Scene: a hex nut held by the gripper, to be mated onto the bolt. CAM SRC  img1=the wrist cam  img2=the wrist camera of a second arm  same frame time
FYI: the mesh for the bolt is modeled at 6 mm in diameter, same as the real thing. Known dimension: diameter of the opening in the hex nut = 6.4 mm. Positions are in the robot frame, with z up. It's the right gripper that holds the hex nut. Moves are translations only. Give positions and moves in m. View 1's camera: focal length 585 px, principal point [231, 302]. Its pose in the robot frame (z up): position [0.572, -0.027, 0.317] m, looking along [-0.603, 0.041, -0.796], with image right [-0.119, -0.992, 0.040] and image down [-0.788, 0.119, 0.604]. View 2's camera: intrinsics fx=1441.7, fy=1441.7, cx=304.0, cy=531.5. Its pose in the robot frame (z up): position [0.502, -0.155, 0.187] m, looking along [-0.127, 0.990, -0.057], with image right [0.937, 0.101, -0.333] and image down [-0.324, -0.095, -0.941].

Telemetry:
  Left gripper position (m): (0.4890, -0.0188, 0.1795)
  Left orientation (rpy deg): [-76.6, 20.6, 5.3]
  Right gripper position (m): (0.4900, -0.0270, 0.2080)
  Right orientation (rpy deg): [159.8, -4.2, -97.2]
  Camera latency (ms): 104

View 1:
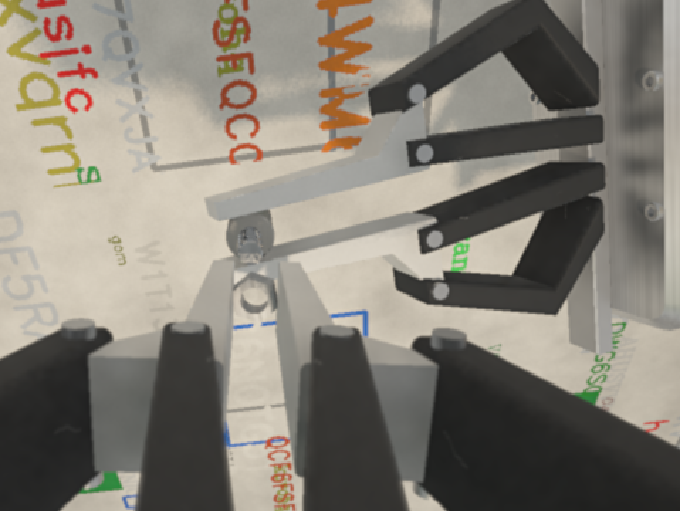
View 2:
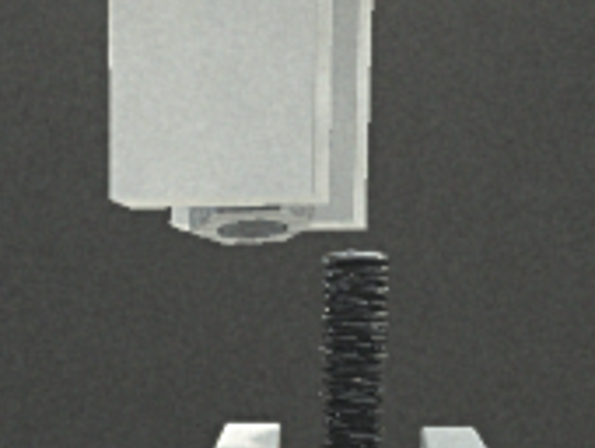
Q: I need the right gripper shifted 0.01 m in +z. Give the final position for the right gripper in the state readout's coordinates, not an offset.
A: (0.4900, -0.0270, 0.2180)
